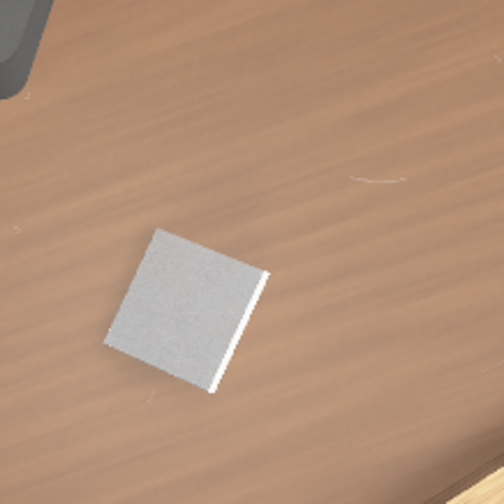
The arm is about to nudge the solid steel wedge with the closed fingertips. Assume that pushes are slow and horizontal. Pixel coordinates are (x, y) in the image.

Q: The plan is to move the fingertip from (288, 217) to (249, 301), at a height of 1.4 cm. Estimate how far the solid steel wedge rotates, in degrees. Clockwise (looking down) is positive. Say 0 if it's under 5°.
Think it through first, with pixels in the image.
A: In the image, it goes mostly down.
The center of mass is at (197, 315).
The push's line passes right of the center of mass.
Pushing down, right of the center of mass, turns it clockwise.
Answer: 15
